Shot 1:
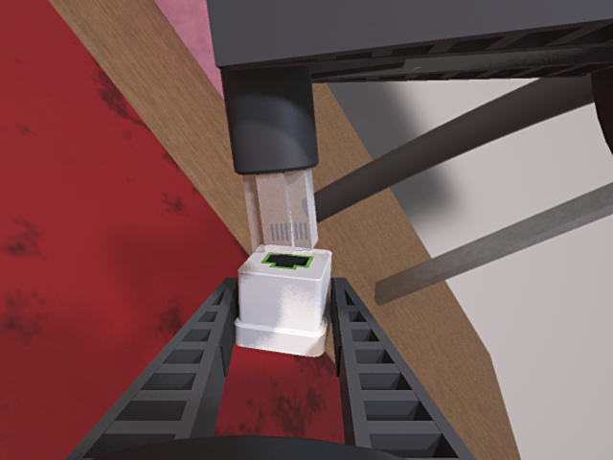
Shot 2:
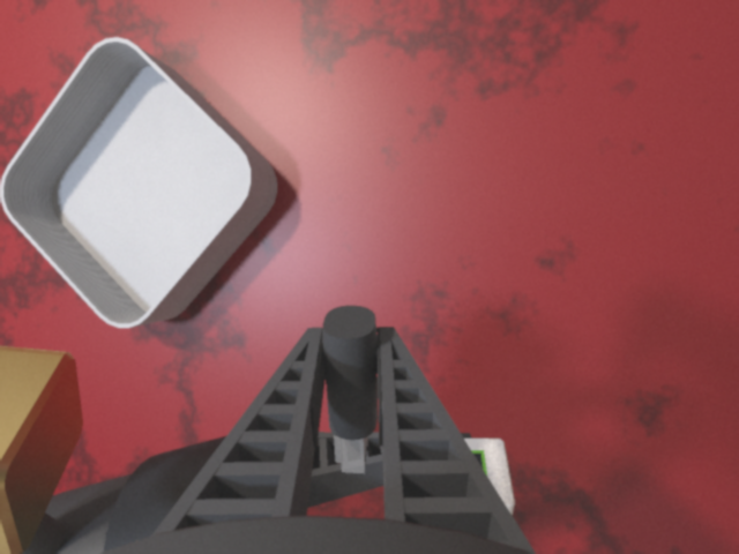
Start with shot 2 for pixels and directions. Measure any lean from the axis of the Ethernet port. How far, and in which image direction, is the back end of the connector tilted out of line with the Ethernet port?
4° to the right
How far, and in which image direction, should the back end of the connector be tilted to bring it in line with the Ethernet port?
4° to the left
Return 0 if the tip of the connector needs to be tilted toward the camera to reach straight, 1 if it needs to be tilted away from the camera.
1
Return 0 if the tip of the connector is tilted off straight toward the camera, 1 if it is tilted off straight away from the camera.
0
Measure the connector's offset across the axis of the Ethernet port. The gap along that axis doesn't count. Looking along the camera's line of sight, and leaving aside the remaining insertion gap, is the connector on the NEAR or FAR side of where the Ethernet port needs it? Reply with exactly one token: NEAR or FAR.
NEAR
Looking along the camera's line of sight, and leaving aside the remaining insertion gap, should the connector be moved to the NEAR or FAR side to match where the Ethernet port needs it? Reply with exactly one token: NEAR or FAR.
FAR
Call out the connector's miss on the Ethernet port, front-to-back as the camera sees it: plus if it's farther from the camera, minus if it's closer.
-6.7 mm
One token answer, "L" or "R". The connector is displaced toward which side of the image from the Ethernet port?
L
